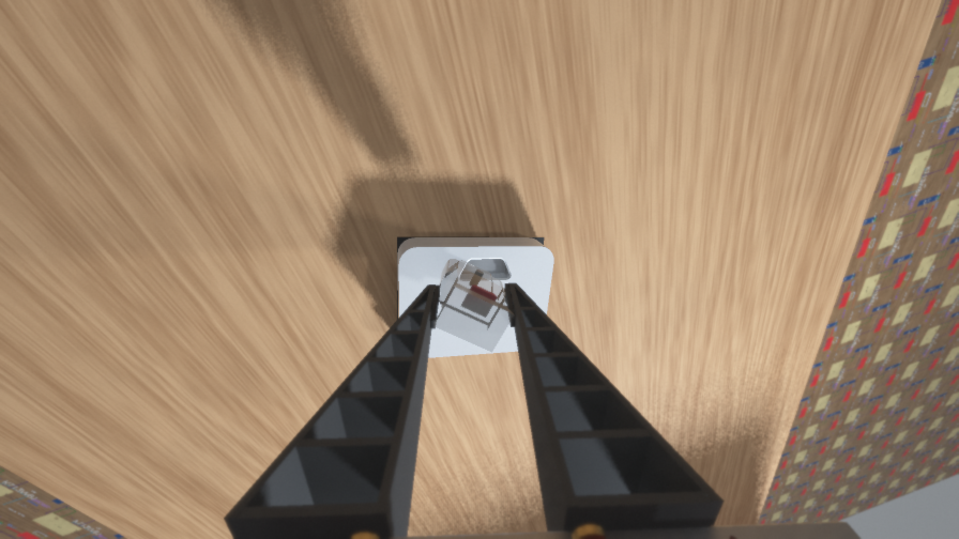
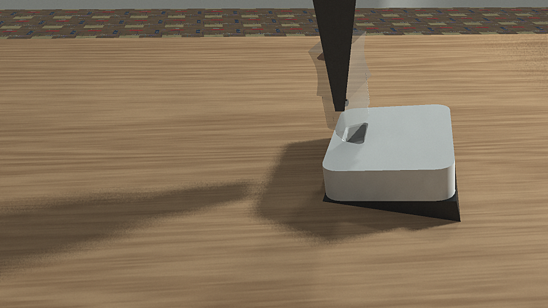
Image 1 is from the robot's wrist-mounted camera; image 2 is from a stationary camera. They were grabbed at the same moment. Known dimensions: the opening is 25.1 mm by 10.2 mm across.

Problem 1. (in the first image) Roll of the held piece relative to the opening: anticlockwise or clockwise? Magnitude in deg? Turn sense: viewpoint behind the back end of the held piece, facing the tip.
24° clockwise

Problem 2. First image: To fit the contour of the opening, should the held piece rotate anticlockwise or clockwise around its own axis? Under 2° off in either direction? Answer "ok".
anticlockwise
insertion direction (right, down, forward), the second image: [0.15, 0.89, 0.43]
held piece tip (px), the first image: [472, 274]

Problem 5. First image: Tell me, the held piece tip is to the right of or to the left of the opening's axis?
left

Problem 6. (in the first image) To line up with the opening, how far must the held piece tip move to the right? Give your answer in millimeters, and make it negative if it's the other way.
+8.3

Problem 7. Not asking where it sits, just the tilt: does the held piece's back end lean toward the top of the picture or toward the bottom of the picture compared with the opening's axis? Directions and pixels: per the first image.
up

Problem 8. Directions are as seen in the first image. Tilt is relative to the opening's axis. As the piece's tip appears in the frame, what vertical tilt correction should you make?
Tip tilted up
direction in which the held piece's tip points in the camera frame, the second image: [0.21, 0.78, 0.59]
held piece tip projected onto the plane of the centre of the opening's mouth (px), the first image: [469, 268]

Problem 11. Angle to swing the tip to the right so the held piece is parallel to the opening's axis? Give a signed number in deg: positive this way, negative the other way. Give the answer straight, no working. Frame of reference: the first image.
-12

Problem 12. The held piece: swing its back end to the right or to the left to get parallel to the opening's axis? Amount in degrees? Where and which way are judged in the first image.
12° right
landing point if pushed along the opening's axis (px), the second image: [352, 140]
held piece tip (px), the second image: [350, 127]
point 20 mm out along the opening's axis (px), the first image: [497, 285]
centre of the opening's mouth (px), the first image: [486, 269]

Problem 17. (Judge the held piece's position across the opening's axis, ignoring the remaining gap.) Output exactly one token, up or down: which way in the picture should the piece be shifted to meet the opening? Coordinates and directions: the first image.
down

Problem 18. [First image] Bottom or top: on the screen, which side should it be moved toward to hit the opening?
bottom
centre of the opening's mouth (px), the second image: [355, 133]
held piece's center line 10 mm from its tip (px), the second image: [348, 110]
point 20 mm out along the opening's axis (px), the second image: [351, 96]
